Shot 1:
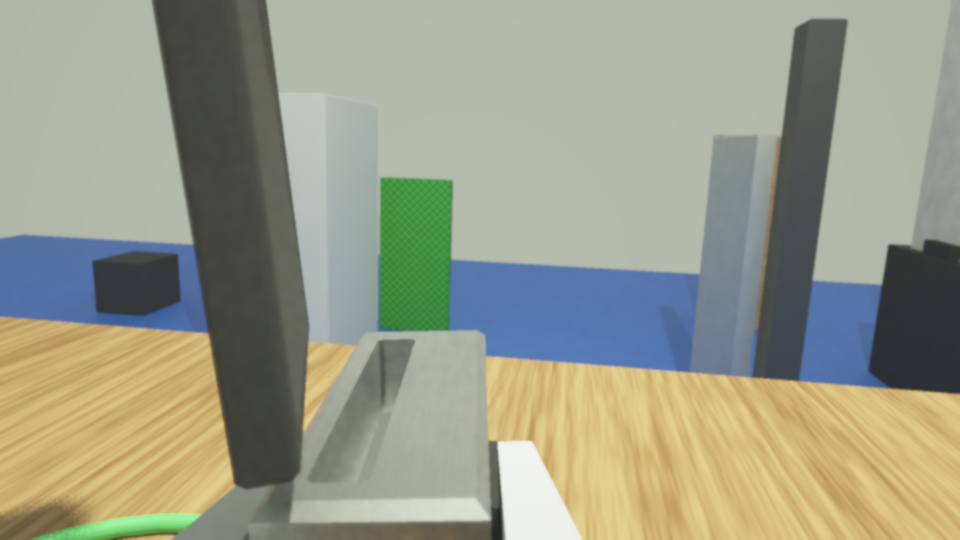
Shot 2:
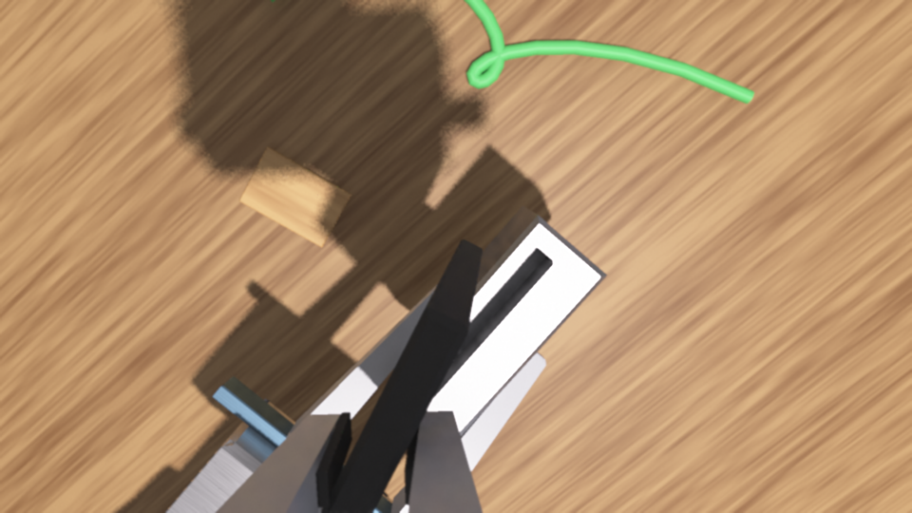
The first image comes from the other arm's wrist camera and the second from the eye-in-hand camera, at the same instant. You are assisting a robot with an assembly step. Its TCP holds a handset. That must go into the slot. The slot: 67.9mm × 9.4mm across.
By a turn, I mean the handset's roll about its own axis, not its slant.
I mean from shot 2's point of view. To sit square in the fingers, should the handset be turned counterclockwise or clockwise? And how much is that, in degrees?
Counterclockwise, 29°
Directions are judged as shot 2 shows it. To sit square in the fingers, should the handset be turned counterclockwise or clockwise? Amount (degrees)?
Counterclockwise, 29°
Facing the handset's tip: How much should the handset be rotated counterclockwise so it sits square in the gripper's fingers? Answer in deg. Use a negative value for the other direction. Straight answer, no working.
-29
